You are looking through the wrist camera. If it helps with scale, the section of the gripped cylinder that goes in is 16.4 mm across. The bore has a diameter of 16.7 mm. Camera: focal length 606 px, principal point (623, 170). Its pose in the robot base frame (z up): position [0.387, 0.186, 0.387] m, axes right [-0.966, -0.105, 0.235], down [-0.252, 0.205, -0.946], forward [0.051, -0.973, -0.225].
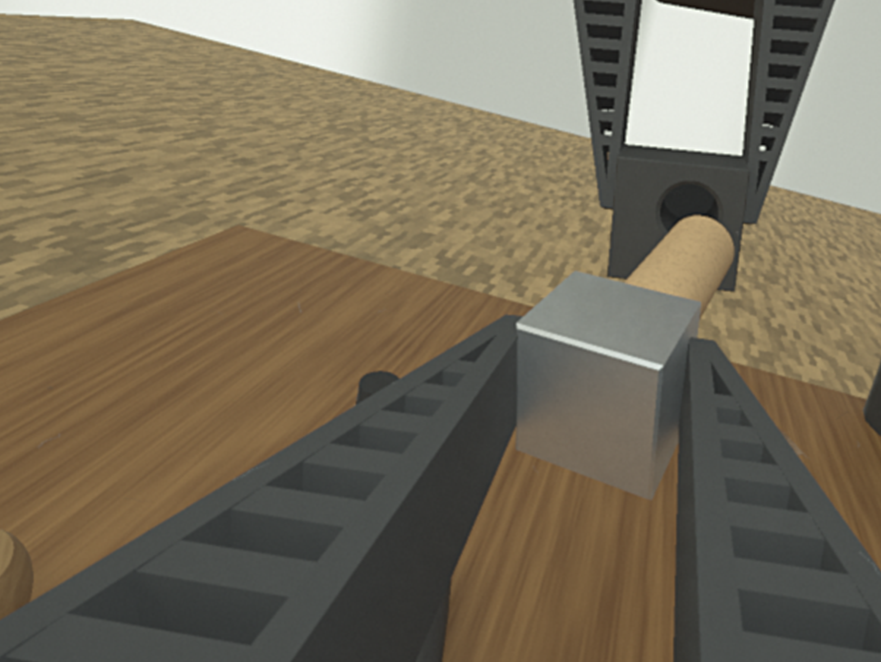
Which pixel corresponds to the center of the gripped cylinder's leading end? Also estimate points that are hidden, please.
(700, 247)
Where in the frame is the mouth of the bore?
(689, 213)
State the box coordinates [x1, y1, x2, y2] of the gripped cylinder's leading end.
[669, 216, 734, 278]
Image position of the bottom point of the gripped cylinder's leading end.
(700, 278)
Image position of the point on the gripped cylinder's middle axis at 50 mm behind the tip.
(623, 356)
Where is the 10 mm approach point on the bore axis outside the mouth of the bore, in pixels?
(689, 223)
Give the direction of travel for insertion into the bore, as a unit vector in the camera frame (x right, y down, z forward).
[0.10, -0.17, 0.98]
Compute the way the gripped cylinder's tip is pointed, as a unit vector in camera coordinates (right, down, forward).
[0.38, -0.26, 0.89]
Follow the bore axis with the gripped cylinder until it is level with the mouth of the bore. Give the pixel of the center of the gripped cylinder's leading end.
(698, 222)
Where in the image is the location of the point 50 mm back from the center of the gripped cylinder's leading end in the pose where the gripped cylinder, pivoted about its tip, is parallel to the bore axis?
(709, 339)
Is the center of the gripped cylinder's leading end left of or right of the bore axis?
right
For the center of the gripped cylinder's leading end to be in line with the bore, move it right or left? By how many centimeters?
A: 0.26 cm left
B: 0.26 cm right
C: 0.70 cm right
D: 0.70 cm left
A
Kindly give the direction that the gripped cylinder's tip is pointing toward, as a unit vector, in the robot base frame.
[-0.26, -0.96, 0.13]
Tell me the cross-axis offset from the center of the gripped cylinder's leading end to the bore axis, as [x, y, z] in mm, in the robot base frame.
[3.2, -0.1, 1.8]
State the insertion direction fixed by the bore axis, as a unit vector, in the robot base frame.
[0.00, -1.00, -0.03]
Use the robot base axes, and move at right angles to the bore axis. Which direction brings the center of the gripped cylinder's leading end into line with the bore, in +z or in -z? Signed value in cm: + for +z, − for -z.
0.18
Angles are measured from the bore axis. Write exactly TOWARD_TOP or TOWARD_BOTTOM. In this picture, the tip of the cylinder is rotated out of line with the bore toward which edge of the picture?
TOWARD_TOP
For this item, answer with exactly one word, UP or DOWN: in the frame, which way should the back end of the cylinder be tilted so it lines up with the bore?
UP
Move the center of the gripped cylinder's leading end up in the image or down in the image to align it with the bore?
up
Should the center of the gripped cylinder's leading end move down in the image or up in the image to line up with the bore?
up
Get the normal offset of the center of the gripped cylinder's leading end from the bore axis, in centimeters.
0.36 cm
